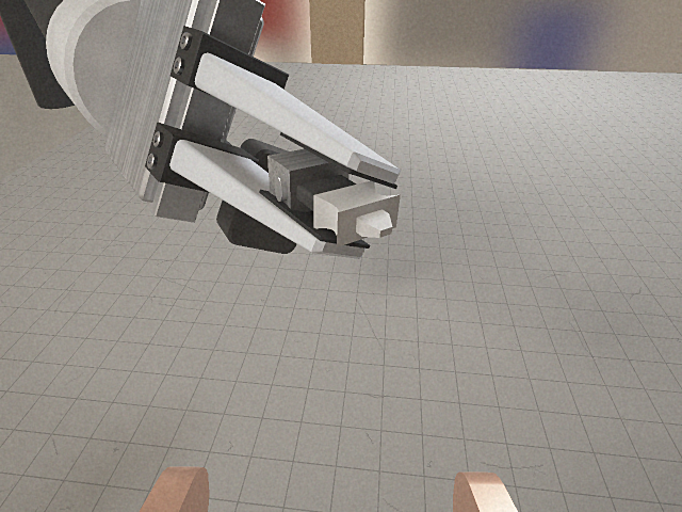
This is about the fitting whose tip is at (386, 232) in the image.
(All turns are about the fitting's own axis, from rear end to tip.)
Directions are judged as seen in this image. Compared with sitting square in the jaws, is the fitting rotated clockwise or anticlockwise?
anticlockwise

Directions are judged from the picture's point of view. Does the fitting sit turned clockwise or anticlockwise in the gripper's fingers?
anticlockwise
